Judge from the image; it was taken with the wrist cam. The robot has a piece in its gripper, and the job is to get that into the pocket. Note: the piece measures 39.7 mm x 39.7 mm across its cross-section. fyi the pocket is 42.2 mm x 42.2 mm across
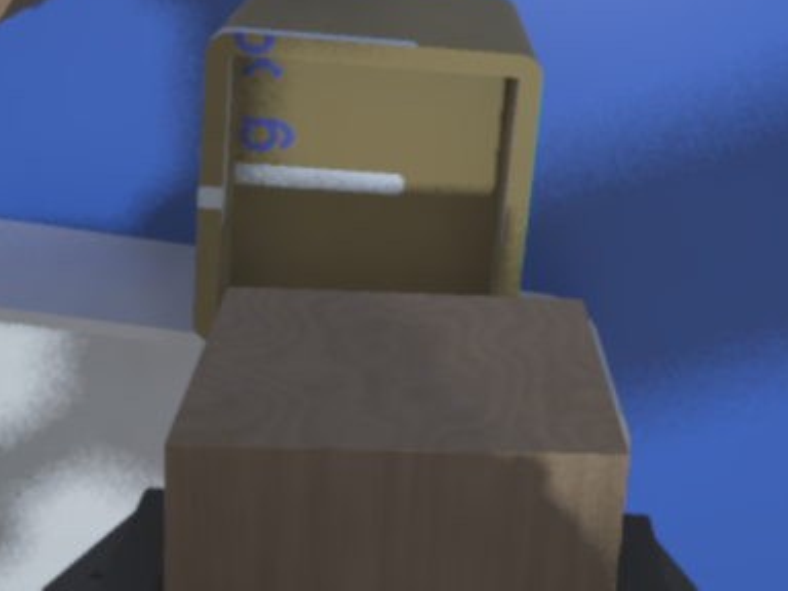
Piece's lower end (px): (398, 450)
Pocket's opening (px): (365, 202)
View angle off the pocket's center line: 23 degrees
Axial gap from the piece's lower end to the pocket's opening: 38.2 mm
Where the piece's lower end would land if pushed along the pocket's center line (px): (405, 292)
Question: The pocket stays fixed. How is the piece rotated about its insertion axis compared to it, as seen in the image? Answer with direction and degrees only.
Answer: counterclockwise 2 degrees
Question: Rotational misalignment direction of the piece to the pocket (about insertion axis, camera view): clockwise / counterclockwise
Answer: counterclockwise
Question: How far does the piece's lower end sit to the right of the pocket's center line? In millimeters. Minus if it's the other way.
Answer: 7.3
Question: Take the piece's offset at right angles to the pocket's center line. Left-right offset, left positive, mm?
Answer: -7.3 mm
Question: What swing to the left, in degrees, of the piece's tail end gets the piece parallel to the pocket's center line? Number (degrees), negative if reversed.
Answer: 0
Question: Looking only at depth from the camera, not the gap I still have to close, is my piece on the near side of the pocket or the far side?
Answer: It's on the far side.
